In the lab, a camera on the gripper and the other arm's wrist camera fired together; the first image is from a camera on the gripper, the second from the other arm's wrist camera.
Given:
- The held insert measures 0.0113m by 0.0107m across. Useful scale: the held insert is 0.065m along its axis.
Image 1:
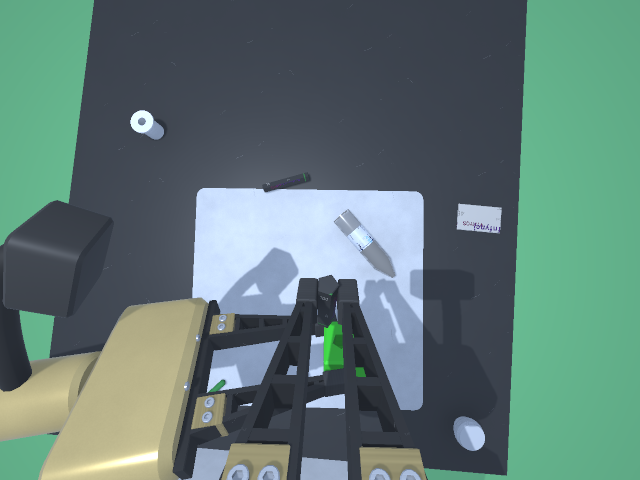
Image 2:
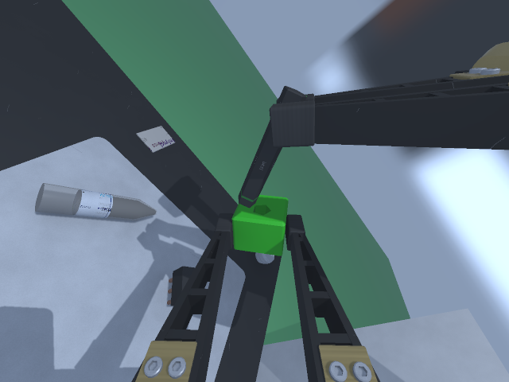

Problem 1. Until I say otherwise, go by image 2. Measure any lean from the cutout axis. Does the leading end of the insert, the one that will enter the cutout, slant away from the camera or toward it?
away

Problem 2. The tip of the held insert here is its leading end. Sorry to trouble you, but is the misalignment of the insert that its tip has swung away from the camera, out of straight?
Yes

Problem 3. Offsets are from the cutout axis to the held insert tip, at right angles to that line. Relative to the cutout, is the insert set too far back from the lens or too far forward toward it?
Too far forward toward the lens, 9.8 mm.

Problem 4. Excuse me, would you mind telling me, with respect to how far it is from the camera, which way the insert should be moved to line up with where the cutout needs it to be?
Farther from the camera

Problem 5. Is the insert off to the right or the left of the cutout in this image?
The left

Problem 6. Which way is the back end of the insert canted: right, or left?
It's canted right.

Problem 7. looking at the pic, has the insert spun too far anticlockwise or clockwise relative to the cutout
anticlockwise

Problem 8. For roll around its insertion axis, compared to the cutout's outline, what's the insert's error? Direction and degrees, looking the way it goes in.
Counterclockwise 17°

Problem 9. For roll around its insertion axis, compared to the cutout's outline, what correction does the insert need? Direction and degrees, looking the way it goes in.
Clockwise 17°
